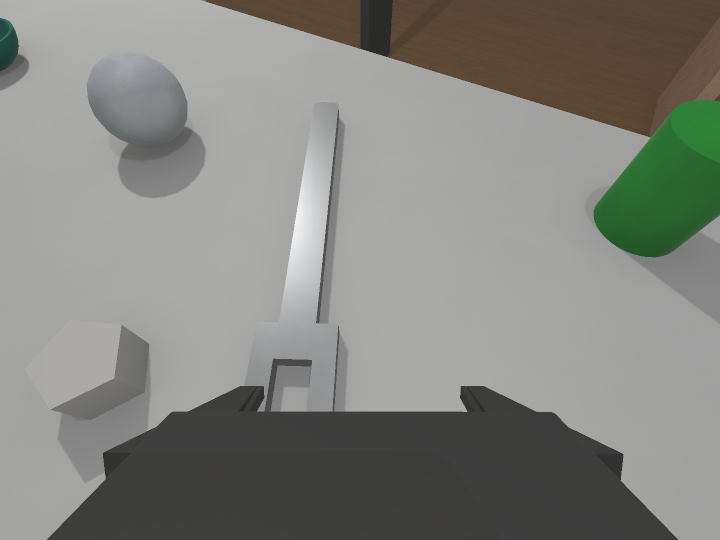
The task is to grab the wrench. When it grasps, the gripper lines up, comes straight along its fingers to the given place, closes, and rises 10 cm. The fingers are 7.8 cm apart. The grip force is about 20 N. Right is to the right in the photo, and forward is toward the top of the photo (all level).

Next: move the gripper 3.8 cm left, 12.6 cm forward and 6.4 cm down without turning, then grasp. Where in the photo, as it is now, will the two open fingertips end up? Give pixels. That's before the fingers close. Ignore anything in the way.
(255, 235) and (362, 235)

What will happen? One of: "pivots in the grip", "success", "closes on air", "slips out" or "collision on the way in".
success
